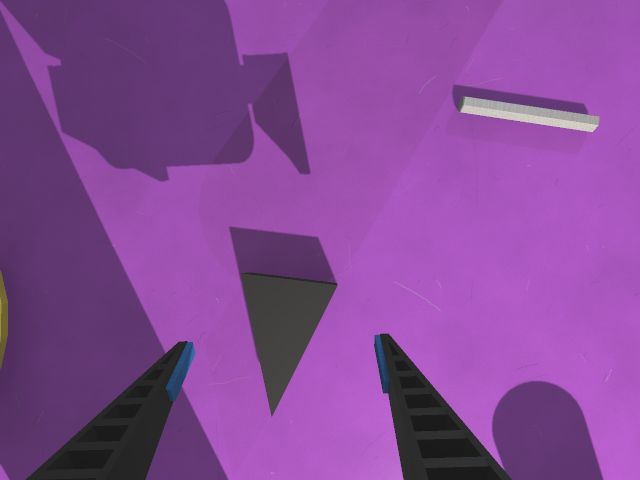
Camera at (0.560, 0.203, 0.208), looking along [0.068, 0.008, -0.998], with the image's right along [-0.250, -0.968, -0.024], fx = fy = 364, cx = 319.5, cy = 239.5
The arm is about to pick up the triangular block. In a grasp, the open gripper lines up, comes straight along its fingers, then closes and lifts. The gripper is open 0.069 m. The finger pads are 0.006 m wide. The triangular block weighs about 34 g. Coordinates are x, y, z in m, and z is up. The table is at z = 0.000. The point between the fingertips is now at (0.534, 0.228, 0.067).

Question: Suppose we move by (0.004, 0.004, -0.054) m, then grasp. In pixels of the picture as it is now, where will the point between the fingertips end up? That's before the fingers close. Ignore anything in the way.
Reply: (287, 315)

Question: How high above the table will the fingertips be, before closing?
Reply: 0.013 m

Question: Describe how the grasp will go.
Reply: It's held firmly, and lifts cleanly.

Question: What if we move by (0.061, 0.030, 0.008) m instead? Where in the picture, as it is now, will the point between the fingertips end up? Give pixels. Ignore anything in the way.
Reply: (163, 206)

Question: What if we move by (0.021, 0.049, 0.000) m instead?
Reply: (148, 320)
